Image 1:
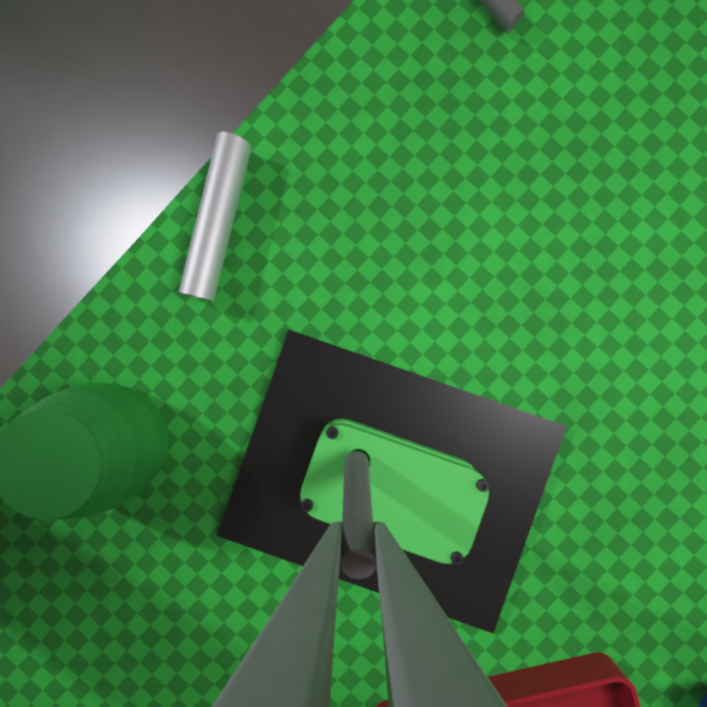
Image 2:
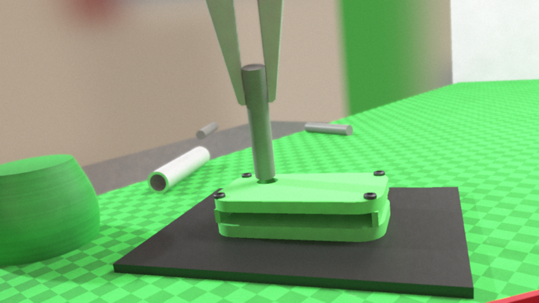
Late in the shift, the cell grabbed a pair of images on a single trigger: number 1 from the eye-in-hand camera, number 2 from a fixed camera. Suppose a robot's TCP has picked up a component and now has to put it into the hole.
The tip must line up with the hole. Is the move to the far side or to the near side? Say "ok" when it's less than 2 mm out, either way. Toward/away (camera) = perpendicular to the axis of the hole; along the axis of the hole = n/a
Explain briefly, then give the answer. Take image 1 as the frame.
Image 1: tip at [356, 462], hole at [358, 461]
Image 2: tip at [265, 174], hole at [267, 180]
Let g be the gap along the axis, d the offset away from image 1's camera, and s the offset to the right in image 1
s ≈ -0.9 mm
In image 1 it looks 0.5 mm out along the axis: 0.27 g + 0.96 d + 0.01 s = 0.5
In image 2 it looks 3.7 mm out along the axis: 0.96 g - 0.27 d - 0.01 s = 3.7
Solving: g = 3.7 mm, d = -0.5 mm
Answer: ok
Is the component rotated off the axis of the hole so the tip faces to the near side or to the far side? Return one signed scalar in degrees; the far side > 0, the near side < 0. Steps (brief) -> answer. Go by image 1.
Tip at [356, 462]
50 mm back along its center line: [357, 532]
If it were straight, that would be at [356, 500]
The difference has a component of 33.9 px to the far side
At about 2.67 px/mm, that's 33.9 / 2.67 = 12.7 mm
Its back end leans asin(12.7 / 50) = 15° that way, so its tip points to the near side
Answer: -15
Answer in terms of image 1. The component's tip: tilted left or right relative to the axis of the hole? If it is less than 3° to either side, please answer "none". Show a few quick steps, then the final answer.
Tip at [356, 462]
50 mm back along its center line: [357, 532]
If it were straight, that would be at [356, 500]
The difference has a component of 1.7 px right
At about 2.68 px/mm, that's 1.7 / 2.68 = 0.6 mm
Its back end leans asin(0.6 / 50) = 1° that way, so its tip points left
Answer: none
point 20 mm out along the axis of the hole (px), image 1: [358, 473]
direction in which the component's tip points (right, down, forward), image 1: [-0.01, -0.26, 0.97]
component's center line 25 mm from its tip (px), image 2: [261, 136]
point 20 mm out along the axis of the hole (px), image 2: [263, 147]
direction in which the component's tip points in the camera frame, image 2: [0.09, 0.89, 0.45]
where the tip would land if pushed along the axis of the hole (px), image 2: [266, 180]
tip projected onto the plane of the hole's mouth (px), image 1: [356, 460]
